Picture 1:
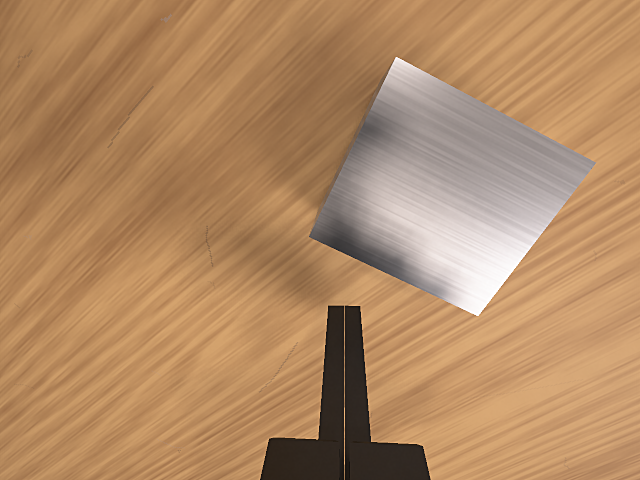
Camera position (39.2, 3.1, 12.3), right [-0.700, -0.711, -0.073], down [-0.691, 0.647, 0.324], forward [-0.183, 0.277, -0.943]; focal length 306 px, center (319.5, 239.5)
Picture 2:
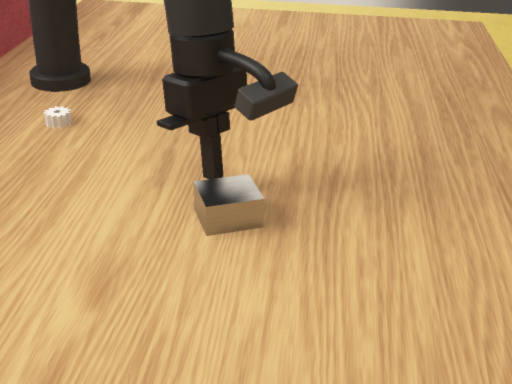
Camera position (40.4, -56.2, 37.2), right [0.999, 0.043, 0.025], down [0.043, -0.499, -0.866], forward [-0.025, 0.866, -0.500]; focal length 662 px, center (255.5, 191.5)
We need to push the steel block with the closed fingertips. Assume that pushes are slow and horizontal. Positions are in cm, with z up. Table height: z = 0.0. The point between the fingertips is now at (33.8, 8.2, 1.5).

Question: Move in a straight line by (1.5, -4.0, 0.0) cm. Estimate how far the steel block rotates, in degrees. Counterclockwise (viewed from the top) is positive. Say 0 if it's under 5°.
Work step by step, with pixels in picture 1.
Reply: The push goes from (344, 325) to (396, 235).
In picture 1, it goes mostly up.
The center of mass is at (426, 192).
The push's line passes through the center of mass.
Pushing up, through the center of mass, slides it with almost no turn.
Answer: 0
